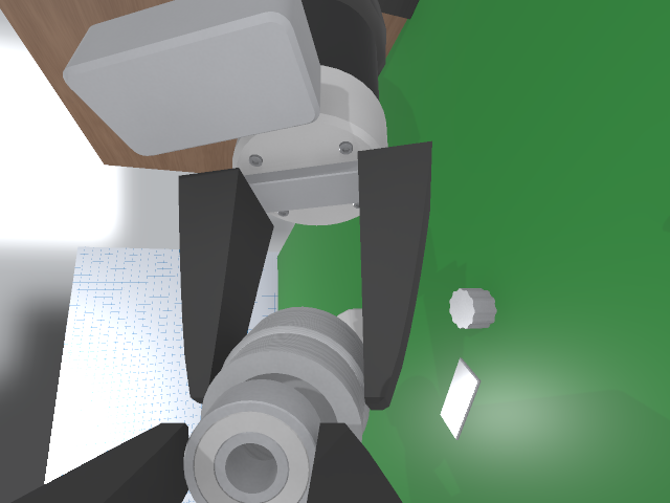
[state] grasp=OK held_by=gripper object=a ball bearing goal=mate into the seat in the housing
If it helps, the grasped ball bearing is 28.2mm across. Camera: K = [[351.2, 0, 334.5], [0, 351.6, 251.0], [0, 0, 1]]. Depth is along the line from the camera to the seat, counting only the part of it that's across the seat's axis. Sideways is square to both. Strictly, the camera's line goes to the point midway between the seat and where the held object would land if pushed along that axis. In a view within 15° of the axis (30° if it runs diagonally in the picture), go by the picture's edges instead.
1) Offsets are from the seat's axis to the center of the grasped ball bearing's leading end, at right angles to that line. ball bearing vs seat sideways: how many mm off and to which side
2.6 mm, left
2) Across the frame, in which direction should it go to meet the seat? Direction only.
right
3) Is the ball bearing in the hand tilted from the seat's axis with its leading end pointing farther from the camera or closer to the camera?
farther
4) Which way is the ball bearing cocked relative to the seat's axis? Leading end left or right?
left
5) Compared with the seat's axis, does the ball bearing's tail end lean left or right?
right
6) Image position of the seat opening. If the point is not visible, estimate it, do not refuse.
(279, 429)
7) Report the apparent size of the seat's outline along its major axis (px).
120
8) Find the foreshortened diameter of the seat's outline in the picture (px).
106
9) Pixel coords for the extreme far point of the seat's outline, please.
(258, 476)
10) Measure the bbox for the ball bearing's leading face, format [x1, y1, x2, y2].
[203, 379, 323, 496]
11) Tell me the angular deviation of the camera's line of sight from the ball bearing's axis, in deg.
34
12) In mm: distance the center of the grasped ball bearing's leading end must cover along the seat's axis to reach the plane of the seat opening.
4.0 mm
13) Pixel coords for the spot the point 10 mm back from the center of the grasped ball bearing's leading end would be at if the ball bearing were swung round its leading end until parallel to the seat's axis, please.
(247, 471)
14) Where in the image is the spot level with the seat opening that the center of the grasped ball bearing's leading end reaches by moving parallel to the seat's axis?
(268, 427)
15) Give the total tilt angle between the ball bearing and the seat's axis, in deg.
7
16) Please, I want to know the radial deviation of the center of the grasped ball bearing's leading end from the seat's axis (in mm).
2.8
